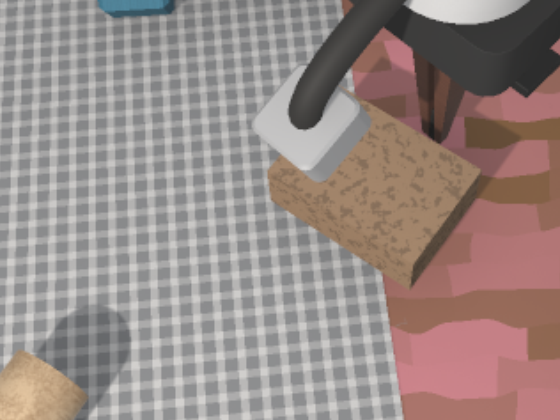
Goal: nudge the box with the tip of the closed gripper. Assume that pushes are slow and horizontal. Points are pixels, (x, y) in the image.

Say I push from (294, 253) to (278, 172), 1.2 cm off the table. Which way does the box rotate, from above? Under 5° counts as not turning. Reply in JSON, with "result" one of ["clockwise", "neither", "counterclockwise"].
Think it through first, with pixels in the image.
In the image, it goes mostly up.
The center of mass is at (373, 185).
The push's line passes left of the center of mass.
Pushing up, left of the center of mass, turns it clockwise.
Answer: {"result": "clockwise"}
